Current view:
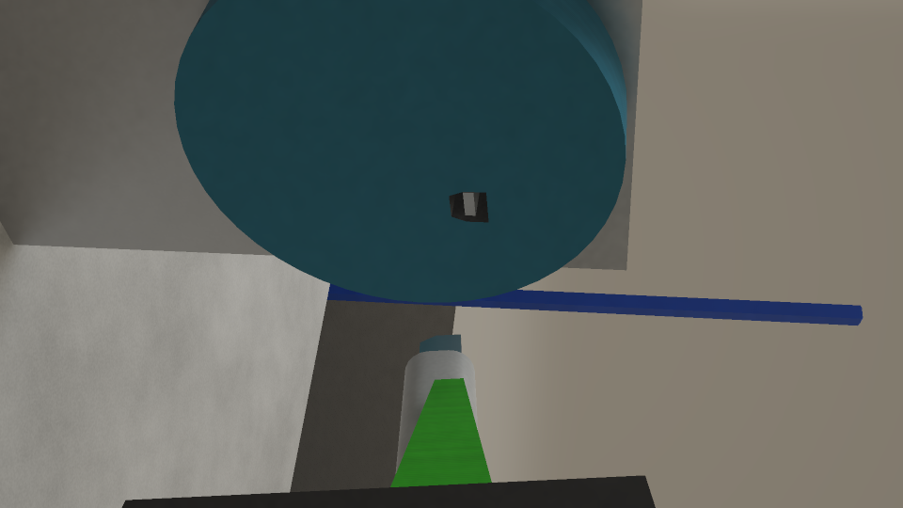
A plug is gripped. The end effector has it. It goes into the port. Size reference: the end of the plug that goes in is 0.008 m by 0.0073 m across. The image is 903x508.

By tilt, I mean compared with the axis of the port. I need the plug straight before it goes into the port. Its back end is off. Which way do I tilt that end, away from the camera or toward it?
Away from the camera.
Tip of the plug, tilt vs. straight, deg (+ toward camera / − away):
-27°
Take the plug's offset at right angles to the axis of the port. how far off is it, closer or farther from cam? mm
closer, 1 mm
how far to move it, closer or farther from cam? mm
farther, 1 mm
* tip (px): (441, 355)
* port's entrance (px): (468, 207)
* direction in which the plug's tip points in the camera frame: [0.00, -0.36, 0.93]
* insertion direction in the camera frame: [0.14, -0.72, 0.68]
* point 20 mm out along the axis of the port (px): (455, 279)
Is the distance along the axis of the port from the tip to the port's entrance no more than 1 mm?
no
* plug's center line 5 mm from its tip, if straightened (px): (437, 377)
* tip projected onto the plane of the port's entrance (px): (468, 204)
